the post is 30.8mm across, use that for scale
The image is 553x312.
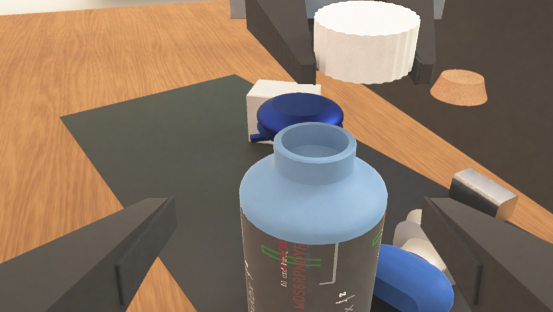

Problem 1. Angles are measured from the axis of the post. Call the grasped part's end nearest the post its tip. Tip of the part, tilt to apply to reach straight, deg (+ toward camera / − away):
6°

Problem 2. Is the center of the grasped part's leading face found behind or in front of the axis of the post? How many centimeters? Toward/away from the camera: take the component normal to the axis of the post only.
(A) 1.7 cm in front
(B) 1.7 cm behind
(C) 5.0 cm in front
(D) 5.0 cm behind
B

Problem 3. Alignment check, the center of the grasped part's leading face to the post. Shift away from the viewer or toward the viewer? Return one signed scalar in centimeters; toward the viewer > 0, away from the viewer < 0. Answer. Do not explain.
+1.7

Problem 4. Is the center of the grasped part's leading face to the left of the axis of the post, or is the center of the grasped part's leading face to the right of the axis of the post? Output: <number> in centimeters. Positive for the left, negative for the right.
-1.5
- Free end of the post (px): (315, 139)
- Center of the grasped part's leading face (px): (362, 61)
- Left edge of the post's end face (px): (275, 137)
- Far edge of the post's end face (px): (317, 122)
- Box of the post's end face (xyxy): [275, 122, 354, 160]
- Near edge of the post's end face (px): (311, 160)
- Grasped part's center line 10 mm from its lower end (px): (364, 35)
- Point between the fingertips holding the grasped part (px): (366, 74)
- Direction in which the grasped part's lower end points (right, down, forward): [0.01, 0.79, 0.61]
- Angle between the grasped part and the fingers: 93°
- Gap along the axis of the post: 2.5 cm
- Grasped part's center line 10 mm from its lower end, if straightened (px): (365, 34)
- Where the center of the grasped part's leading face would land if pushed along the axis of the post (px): (356, 122)
